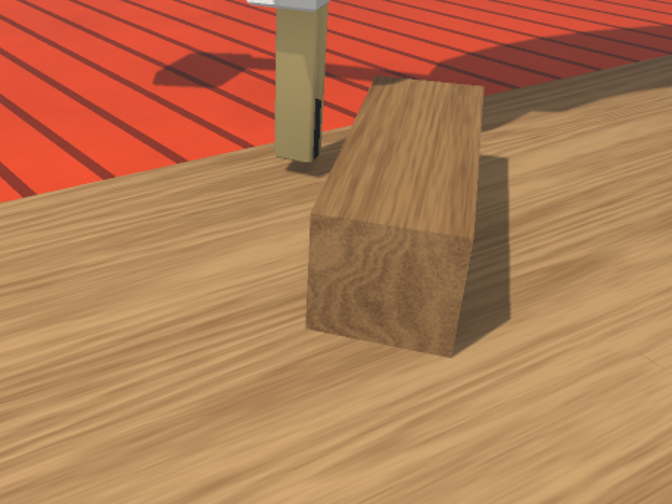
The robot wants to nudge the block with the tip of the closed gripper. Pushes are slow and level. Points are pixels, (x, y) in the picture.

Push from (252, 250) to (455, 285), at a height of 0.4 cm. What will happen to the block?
It slides, and turns counterclockwise by about 40° (seen from above).
